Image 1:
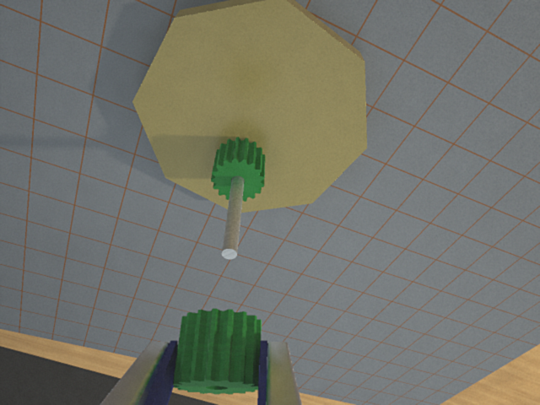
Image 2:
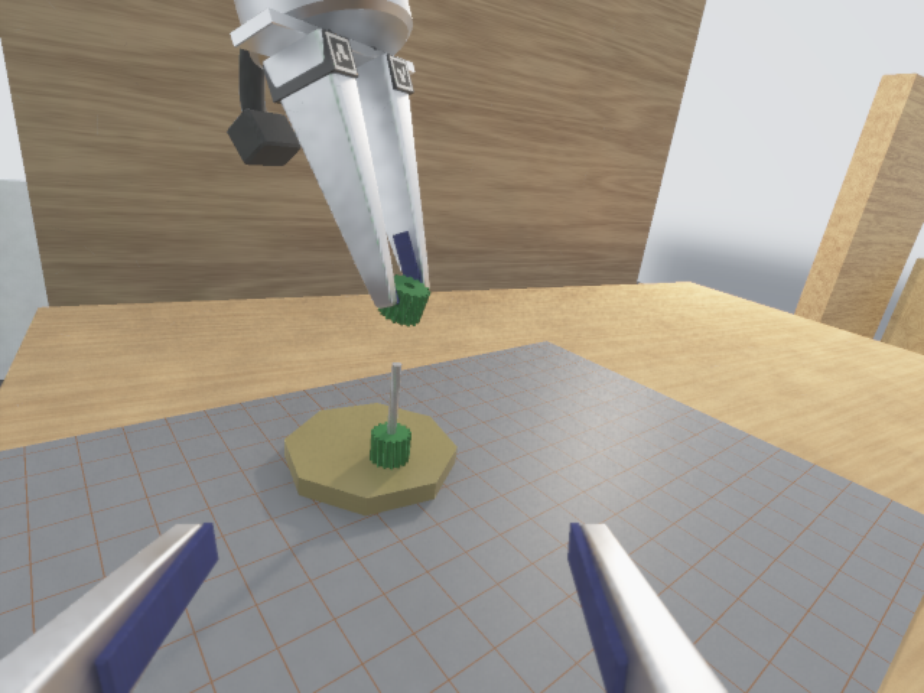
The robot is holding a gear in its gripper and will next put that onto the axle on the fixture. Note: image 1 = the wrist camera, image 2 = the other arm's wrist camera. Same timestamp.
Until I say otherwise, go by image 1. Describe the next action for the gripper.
Swing the gear's tail end 2 degrees to the left and 16 degrees nearer to the camera, pivoting on its leading end. Move the gear 1.4 mm further from the camera. Then push it straight on.
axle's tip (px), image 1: (229, 254)
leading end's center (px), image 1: (221, 321)
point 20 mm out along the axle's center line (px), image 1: (224, 300)
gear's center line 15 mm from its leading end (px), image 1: (217, 375)
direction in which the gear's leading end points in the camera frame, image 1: [0.00, -0.83, 0.55]
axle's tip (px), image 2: (396, 364)
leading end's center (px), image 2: (398, 314)
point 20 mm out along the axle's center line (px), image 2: (399, 330)
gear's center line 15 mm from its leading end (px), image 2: (407, 290)
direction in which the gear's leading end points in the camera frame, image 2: [-0.36, 0.81, 0.45]
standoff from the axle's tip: 28.9 mm
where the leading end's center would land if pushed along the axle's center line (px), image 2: (395, 363)
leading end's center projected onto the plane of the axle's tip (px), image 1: (230, 251)
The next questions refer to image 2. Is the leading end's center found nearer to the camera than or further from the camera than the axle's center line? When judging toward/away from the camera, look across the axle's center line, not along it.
further
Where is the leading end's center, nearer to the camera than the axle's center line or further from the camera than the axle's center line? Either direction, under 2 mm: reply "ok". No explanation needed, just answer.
ok
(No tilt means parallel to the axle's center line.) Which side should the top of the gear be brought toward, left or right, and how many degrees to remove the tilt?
Left, 14°
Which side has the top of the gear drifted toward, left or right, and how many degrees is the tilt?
Right, 14°
